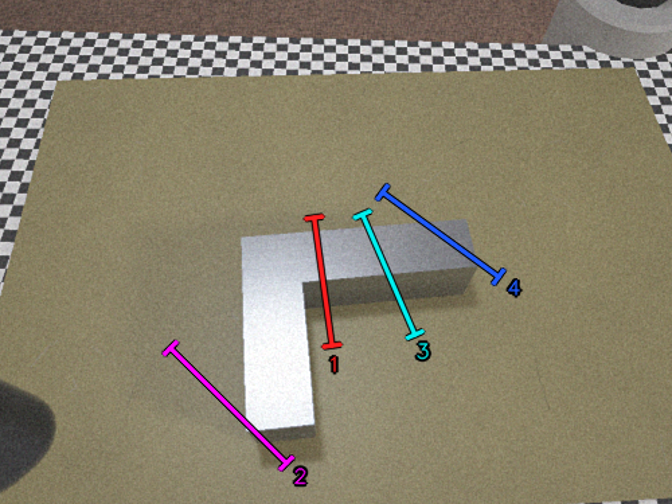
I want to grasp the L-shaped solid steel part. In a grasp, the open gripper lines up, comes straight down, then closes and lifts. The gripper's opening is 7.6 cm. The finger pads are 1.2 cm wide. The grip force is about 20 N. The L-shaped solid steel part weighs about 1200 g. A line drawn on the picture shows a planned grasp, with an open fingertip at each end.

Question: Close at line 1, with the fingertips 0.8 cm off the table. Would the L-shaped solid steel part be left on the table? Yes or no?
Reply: No
